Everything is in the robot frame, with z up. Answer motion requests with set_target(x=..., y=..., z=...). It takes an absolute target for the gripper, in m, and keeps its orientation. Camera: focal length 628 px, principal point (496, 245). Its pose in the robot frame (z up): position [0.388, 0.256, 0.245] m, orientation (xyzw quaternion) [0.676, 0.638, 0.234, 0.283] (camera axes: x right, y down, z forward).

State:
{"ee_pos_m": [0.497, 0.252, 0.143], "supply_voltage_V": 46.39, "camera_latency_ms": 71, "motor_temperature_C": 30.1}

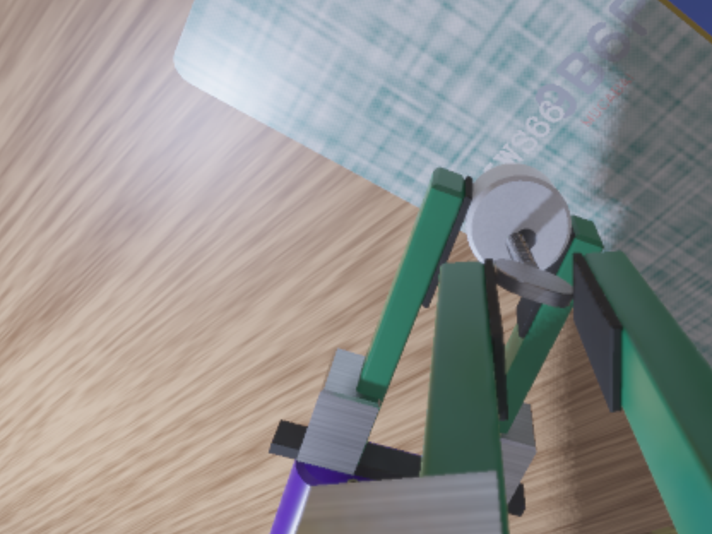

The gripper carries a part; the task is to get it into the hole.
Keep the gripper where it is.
set_target(x=0.497, y=0.252, z=0.143)

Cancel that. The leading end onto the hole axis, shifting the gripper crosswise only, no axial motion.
set_target(x=0.497, y=0.255, z=0.142)
